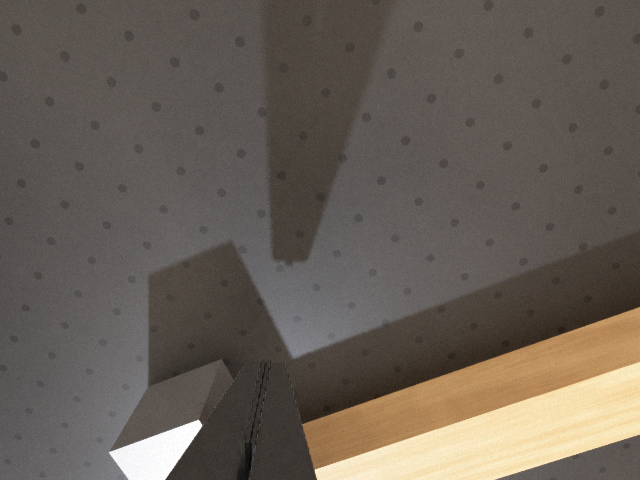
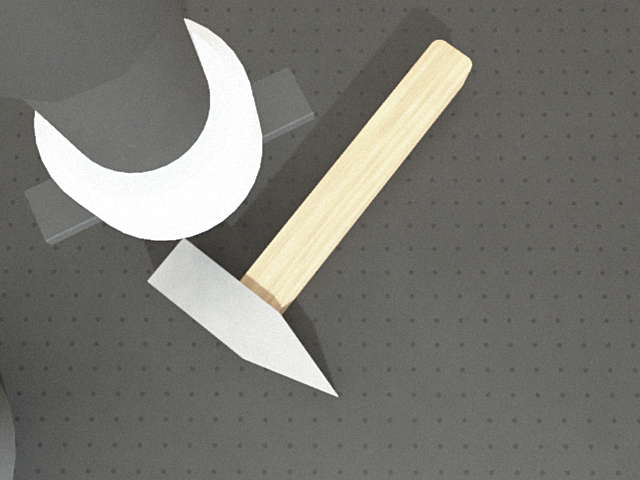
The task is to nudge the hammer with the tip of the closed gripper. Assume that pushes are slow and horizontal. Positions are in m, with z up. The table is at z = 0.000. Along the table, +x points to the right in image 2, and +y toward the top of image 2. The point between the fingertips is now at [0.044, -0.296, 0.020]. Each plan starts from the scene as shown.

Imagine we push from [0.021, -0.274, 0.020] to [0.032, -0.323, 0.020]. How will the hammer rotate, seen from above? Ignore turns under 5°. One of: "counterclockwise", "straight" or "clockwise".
counterclockwise

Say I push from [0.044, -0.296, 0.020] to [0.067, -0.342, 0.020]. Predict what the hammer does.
It slides along with almost no turn.

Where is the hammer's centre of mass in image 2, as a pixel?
[249, 301]

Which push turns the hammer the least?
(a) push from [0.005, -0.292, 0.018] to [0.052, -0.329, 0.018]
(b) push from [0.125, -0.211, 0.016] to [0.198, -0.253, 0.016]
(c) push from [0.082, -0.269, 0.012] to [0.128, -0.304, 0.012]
(a)

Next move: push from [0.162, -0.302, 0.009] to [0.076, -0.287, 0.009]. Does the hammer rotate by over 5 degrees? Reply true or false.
true

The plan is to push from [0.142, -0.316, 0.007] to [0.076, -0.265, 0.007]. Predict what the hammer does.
It slides, and turns counterclockwise by about 40° (seen from above).

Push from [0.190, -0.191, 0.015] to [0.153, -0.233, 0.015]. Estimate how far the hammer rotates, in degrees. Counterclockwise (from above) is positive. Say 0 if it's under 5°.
0

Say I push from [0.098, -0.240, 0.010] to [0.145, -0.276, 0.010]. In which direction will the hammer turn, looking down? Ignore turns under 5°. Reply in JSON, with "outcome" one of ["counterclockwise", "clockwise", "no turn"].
{"outcome": "clockwise"}

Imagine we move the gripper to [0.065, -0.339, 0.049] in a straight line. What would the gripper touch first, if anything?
Nothing

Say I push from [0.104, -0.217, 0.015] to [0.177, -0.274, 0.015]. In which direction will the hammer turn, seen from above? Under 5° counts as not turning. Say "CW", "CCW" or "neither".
CW
